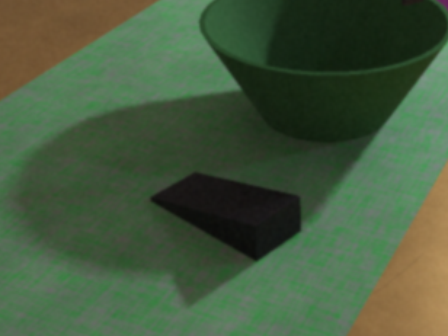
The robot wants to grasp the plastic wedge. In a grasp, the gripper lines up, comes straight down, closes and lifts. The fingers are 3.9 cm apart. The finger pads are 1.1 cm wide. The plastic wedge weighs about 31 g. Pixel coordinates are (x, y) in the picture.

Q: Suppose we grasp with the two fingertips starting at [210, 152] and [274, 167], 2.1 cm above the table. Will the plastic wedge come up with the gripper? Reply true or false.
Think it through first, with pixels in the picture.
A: Way in: clear.
Between the pads: nothing. They close 1.1 cm short of it.
Answer: false
